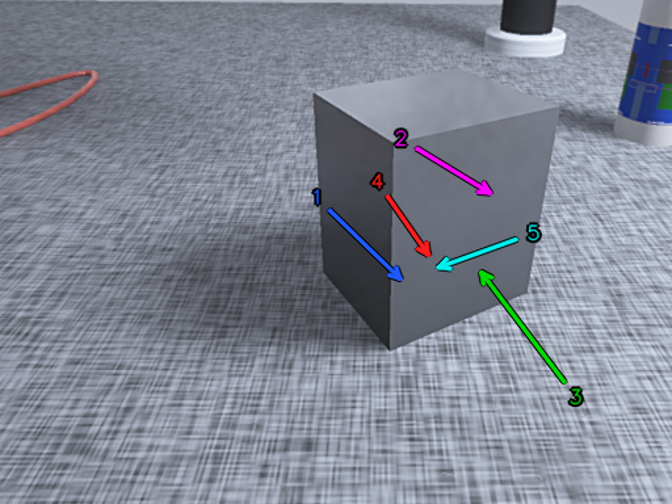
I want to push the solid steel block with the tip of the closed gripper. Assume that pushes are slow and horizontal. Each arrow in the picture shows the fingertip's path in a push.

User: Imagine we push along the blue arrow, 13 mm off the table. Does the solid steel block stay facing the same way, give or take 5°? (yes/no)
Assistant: no
